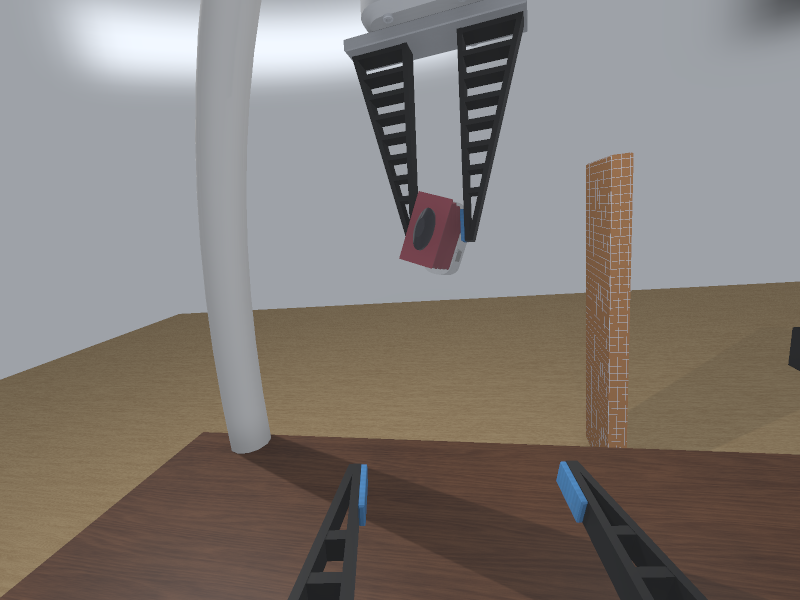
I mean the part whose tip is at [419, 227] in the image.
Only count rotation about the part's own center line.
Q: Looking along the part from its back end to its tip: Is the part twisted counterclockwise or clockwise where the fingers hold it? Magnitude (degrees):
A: counterclockwise, 20°
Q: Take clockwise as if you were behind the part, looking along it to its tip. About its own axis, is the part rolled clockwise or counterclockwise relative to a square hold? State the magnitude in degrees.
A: counterclockwise, 20°
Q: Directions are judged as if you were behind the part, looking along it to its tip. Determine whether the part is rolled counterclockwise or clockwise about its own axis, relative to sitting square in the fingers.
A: counterclockwise
